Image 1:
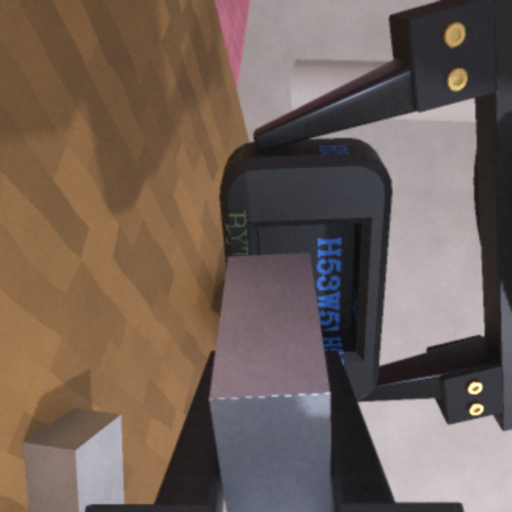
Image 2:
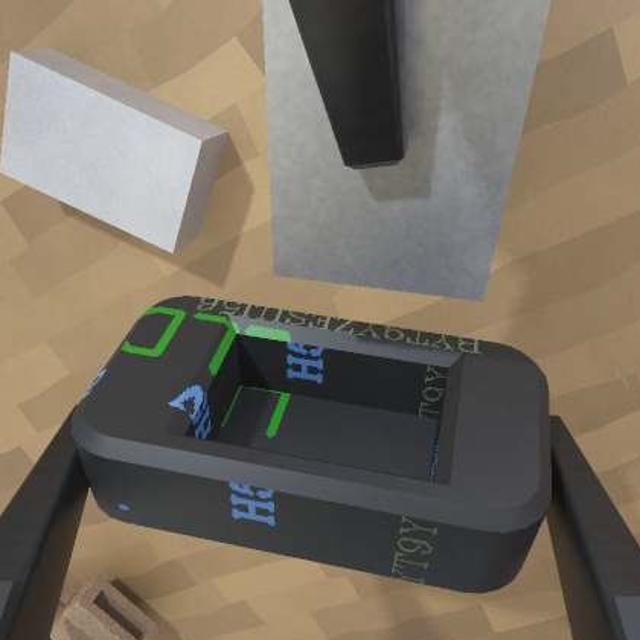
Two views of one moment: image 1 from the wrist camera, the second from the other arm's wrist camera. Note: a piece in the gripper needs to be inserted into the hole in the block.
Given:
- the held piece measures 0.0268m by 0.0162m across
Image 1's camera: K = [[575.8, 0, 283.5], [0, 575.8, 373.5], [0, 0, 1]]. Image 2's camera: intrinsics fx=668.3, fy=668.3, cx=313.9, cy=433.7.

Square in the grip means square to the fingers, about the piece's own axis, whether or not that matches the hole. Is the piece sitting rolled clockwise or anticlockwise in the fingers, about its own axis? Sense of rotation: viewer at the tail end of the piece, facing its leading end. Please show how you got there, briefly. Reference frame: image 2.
Across its leading end, its midline runs from (288, 244) to (485, 267)
Square in the fingers, that would run from (289, 241) to (485, 270)
So it's rolled about 3° anticlockwise
Answer: Anticlockwise

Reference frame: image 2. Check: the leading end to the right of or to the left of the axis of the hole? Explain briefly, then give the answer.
Leading end at (384, 255), hole at (324, 389)
Gap along the axis ≈ 17.8 mm
Pushed straight in, it lands at (373, 358)
Its miss has a component of 45.5 px to the right
Scale that way ≈ 6.67 px/mm
Offset = 45.5 / 6.67 = 6.8 mm
Answer: Right

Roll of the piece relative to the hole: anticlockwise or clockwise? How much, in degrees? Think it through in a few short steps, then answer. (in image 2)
Across its leading end, its midline runs from (288, 244) to (485, 267)
Matched to the hole, that would run from (288, 243) to (485, 268)
So it's rolled about 1° anticlockwise
Answer: Anticlockwise, 1°

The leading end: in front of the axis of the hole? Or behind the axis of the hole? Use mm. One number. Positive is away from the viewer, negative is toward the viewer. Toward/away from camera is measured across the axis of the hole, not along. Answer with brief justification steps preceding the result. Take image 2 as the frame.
Image 2: leading end at (384, 255), hole at (324, 389)
Image 1: leading end at (272, 313), hole at (309, 297)
Let g be the gap along the axis, d the offset away from image 2's camera, and s the offset to the right in image 2
s ≈ 6.8 mm
In image 2 it looks 18.4 mm out along the axis: 0.75 g + 0.67 d - 0.03 s = 18.4
In image 1 it looks -8.2 mm across the axis (right is positive): -1.0 d - 0.03 s = -8.2
Solving: g = 17.7 mm, d = 8.0 mm
Answer: 8.0

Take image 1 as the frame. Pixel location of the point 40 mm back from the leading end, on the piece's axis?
(274, 442)

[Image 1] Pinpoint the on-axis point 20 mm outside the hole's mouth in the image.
(315, 340)

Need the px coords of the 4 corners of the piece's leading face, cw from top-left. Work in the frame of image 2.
(301, 216), (487, 237), (483, 301), (273, 275)

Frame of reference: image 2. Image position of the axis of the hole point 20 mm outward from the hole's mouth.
(330, 269)

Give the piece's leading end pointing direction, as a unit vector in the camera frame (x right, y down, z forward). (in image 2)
[-0.01, 0.70, 0.71]

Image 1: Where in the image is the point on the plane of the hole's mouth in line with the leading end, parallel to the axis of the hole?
(272, 277)

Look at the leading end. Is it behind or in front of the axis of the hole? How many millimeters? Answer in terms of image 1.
In front, 6.0 mm

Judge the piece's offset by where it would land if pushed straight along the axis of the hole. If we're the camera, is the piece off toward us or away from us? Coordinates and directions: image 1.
toward us
